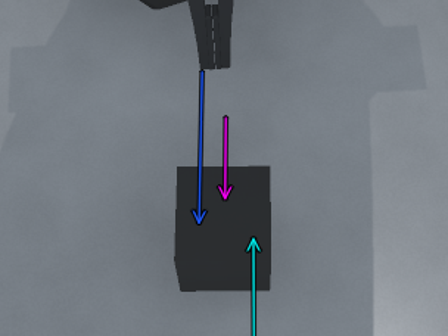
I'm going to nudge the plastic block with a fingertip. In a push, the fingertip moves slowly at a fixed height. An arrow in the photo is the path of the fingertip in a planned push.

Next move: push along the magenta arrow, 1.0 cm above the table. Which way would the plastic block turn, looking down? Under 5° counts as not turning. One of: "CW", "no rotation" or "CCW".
no rotation
